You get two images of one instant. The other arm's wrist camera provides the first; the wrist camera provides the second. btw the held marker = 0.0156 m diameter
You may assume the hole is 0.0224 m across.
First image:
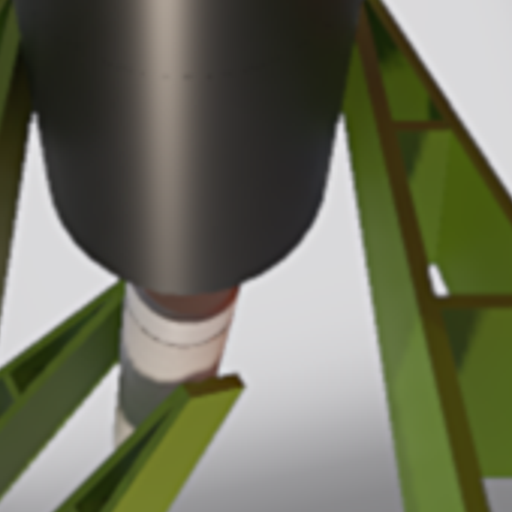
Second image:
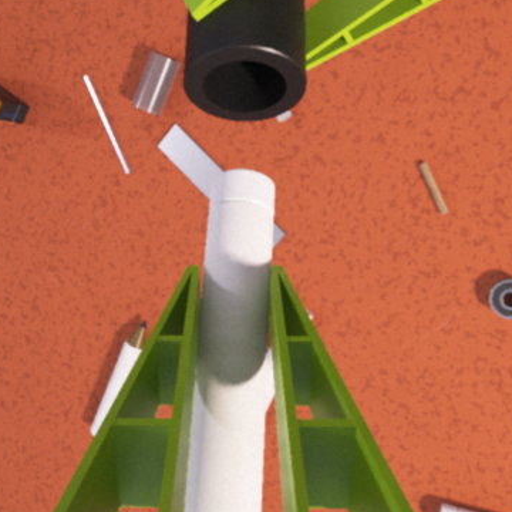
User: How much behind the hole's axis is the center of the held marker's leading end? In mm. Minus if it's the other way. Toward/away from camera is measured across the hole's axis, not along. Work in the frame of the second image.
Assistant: 0

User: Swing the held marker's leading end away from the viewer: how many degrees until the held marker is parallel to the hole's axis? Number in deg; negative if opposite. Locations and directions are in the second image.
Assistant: -4
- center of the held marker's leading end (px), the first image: (187, 264)
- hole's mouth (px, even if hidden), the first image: (187, 161)
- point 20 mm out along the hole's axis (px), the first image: (187, 235)
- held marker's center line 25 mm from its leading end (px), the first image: (174, 333)
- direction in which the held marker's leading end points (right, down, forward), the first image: [0.07, -0.59, -0.81]
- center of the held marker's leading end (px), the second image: (243, 183)
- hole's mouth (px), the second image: (244, 88)
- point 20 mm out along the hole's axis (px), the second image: (243, 153)
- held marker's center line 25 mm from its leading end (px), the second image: (236, 276)
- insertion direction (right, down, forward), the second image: [0.03, -0.92, 0.40]
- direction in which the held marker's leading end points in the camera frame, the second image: [0.07, -0.89, 0.45]
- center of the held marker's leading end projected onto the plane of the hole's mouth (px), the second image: (245, 87)
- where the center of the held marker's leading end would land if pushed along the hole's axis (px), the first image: (187, 163)
